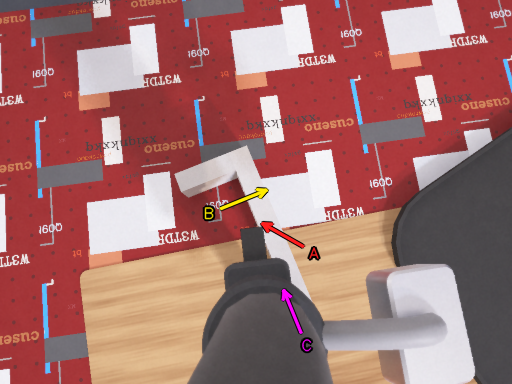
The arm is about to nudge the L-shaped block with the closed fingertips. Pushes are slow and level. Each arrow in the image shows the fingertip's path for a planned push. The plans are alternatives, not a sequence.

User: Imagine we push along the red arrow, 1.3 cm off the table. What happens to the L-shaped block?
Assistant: It slides, and turns clockwise by about 15° (seen from above).

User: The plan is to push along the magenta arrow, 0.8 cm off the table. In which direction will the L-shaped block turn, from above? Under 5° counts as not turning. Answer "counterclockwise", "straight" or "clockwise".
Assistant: straight
